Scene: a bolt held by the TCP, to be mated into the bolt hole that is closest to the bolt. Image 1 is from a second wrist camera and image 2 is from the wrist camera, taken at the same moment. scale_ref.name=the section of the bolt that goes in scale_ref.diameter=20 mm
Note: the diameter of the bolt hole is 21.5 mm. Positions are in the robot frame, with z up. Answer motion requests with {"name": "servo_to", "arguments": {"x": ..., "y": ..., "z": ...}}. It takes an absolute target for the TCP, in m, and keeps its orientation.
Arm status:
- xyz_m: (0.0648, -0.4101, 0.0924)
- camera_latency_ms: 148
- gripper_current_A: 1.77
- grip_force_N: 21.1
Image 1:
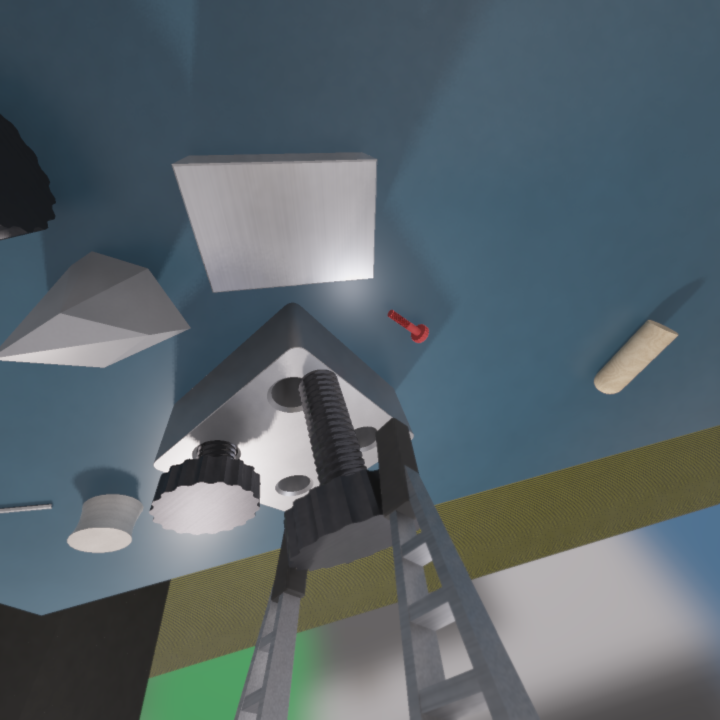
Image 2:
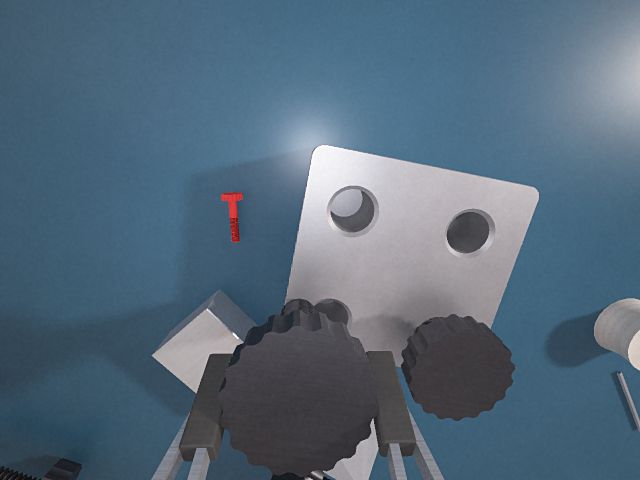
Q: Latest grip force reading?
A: 21.1 N

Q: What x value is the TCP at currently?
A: 0.0648

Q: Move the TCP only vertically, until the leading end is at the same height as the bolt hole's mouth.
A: {"name": "servo_to", "arguments": {"x": 0.0648, "y": -0.4101, "z": 0.0898}}

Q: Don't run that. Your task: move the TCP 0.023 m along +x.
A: {"name": "servo_to", "arguments": {"x": 0.0878, "y": -0.4101, "z": 0.0924}}
